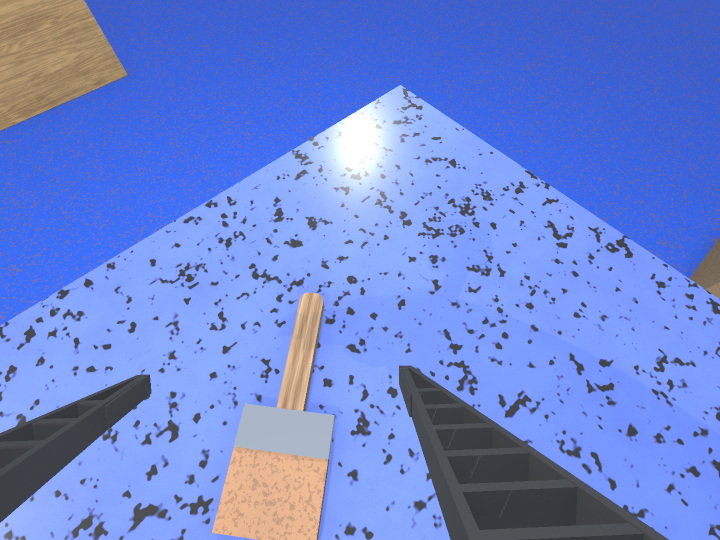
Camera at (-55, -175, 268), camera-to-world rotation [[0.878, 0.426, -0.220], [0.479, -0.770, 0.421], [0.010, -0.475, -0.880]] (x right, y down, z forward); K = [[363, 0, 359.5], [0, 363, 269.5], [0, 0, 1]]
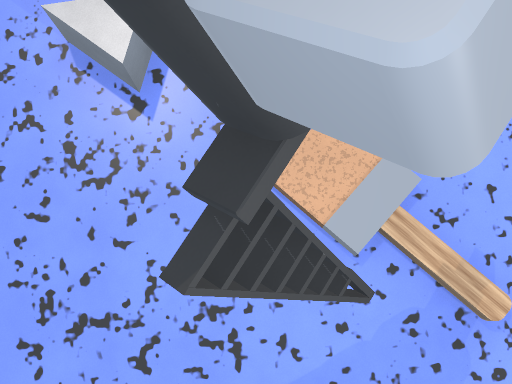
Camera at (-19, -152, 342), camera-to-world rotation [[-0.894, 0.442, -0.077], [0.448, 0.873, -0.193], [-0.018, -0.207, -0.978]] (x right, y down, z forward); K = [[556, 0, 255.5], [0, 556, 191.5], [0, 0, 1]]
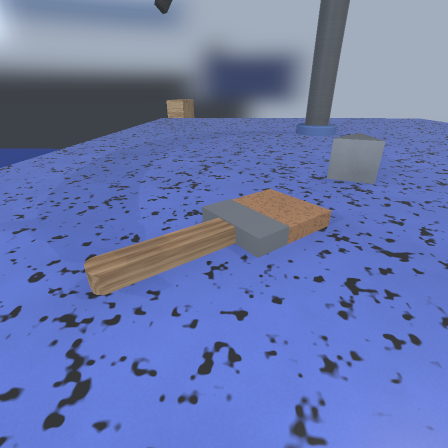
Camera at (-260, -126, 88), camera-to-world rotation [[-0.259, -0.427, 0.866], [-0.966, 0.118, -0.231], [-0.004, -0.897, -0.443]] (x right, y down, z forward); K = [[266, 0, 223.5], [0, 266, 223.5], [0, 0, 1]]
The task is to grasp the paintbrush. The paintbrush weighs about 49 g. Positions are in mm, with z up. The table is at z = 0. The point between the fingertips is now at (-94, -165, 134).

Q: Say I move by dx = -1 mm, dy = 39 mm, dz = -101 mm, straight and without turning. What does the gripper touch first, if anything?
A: Nothing

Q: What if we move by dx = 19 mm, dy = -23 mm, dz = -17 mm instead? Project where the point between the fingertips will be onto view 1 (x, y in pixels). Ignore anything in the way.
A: (291, 472)
